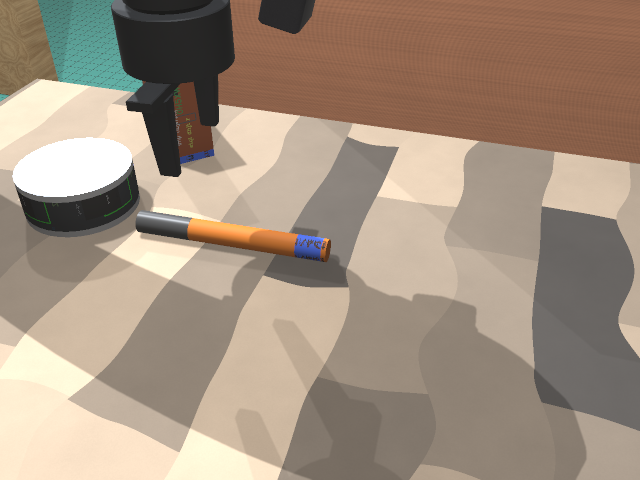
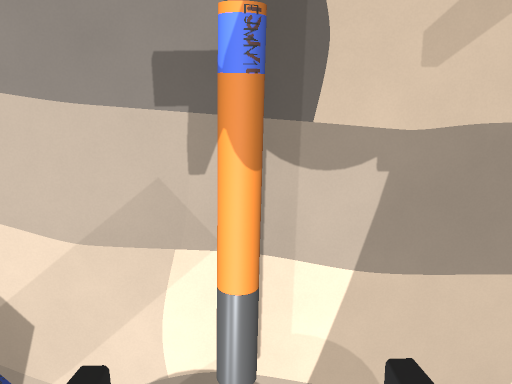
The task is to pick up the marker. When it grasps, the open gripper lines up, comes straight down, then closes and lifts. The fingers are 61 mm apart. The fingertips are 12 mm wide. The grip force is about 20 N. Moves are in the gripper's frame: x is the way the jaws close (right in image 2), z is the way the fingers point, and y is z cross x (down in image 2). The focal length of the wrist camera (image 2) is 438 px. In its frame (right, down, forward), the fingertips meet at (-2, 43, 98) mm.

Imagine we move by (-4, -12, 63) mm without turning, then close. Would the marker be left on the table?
Yes.
